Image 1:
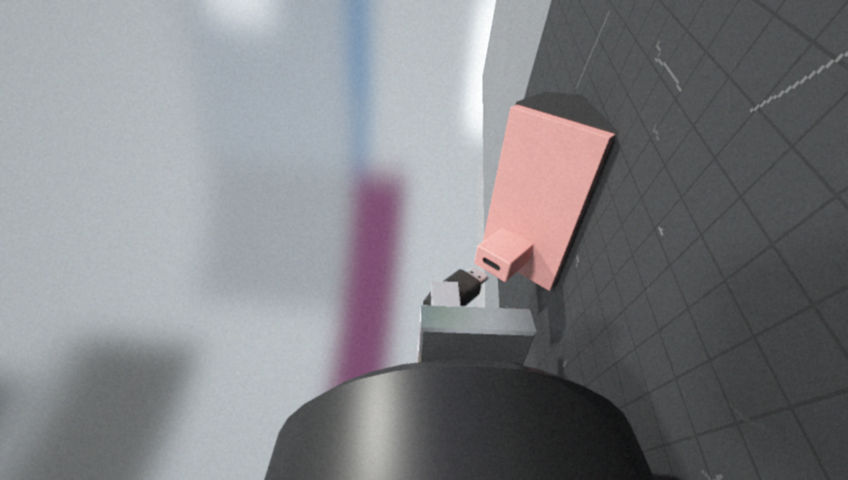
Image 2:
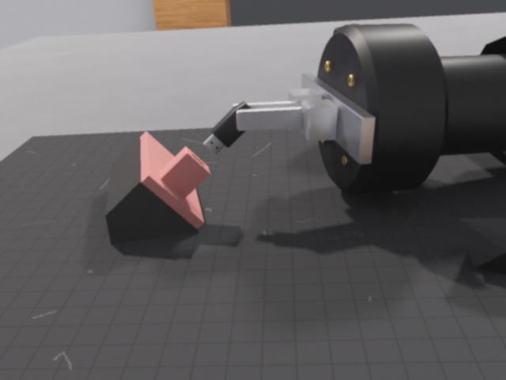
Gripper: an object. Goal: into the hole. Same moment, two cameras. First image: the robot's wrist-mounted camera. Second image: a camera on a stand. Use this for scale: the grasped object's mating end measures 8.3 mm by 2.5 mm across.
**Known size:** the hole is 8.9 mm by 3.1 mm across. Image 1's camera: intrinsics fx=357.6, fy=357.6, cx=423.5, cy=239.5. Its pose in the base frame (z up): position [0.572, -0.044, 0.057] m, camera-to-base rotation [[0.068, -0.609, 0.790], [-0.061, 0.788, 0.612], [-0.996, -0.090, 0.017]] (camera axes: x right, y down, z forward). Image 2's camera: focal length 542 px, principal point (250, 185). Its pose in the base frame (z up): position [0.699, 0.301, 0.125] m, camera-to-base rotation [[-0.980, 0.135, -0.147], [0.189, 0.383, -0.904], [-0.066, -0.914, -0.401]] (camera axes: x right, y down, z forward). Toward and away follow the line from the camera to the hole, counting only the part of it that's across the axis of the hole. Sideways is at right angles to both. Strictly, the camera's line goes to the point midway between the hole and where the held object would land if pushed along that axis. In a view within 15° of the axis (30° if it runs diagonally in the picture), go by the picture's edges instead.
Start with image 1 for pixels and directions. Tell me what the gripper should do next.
It's lined up and straight, so push it straight in.
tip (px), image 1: (480, 272)
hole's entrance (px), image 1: (491, 264)
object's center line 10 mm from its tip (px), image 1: (464, 285)
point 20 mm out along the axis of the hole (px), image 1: (461, 288)
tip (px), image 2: (209, 149)
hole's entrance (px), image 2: (198, 159)
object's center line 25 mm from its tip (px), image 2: (245, 112)
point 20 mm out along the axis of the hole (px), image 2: (227, 131)
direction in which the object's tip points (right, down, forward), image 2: [-0.71, 0.69, 0.14]
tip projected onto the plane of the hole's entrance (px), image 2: (198, 160)
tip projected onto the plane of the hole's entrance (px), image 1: (491, 264)
